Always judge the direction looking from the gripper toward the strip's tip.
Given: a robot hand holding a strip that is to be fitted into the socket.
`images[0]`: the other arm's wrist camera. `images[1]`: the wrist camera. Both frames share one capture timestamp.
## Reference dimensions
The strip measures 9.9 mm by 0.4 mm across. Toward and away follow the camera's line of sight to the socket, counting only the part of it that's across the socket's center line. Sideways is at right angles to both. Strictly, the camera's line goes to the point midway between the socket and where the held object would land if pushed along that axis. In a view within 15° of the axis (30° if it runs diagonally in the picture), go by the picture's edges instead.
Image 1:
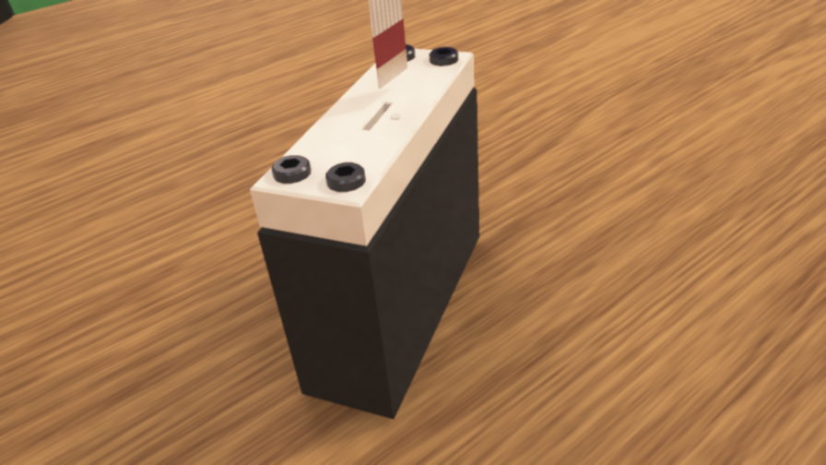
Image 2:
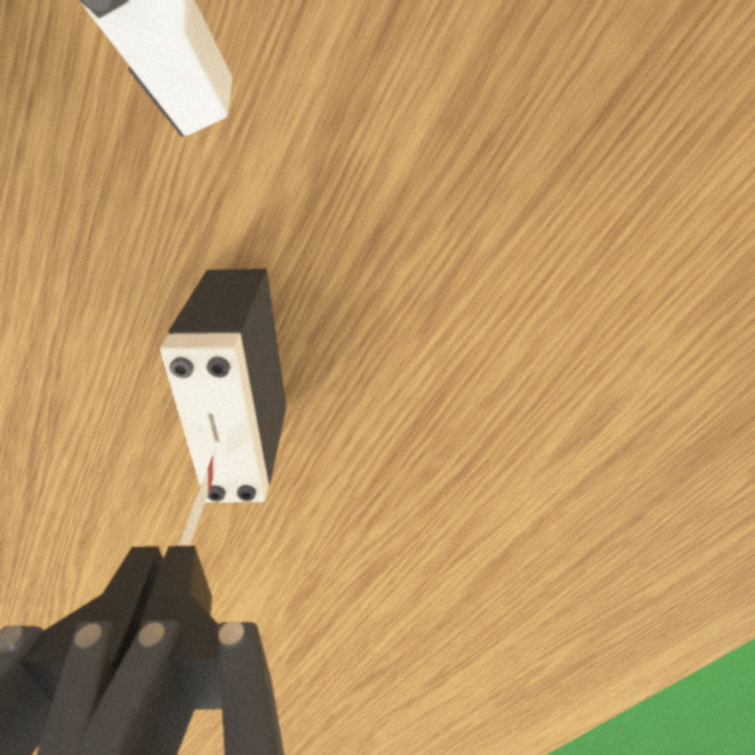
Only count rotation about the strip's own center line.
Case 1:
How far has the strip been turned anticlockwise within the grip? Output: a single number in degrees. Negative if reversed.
-11
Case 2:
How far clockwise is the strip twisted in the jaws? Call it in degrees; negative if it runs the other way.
11
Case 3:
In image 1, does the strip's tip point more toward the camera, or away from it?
Away
